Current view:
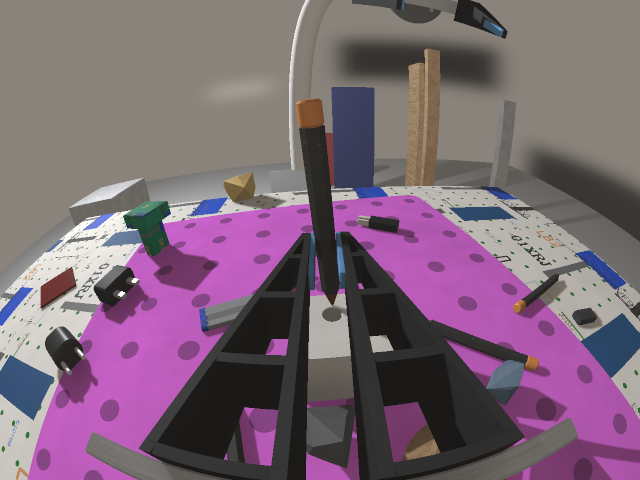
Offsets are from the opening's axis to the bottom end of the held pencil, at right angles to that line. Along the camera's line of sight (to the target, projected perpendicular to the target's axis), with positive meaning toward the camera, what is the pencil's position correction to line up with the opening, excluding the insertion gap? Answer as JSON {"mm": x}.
{"mm": 6.6}
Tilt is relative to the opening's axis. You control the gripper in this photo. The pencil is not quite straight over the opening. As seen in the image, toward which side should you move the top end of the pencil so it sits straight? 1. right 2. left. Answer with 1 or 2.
1
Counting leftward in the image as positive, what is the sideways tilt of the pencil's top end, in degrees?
4°
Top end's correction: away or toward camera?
away
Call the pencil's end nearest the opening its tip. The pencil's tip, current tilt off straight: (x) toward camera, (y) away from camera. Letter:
y
